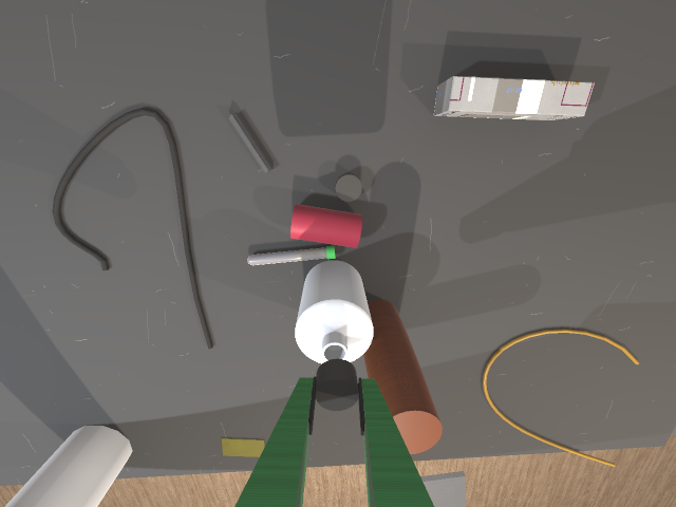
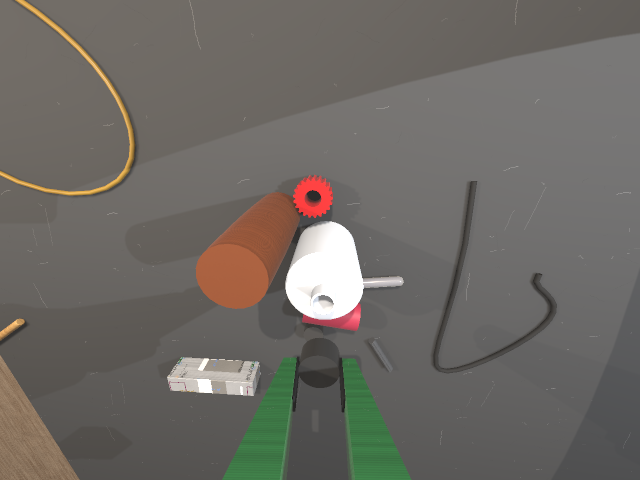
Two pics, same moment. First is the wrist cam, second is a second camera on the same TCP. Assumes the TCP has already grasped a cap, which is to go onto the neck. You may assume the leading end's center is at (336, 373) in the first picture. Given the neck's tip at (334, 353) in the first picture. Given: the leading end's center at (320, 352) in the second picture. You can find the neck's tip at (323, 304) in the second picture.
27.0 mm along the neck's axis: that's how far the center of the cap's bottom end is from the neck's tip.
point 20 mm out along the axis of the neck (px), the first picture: (335, 379)
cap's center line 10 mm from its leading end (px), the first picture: (337, 391)
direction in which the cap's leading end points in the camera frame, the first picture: [-0.05, -0.38, 0.92]
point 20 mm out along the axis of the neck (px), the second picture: (321, 326)
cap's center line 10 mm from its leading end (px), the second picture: (319, 368)
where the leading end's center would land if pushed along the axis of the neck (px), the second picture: (322, 319)
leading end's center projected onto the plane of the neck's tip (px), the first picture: (335, 338)
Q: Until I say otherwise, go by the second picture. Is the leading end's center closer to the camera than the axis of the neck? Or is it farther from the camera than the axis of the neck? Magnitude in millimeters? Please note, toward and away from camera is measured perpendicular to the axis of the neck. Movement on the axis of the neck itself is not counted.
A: farther, 10.8 mm
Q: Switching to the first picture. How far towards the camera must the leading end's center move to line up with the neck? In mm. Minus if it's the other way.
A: -10.8
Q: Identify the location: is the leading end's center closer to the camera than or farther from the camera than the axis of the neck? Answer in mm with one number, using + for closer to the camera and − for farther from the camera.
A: +10.8
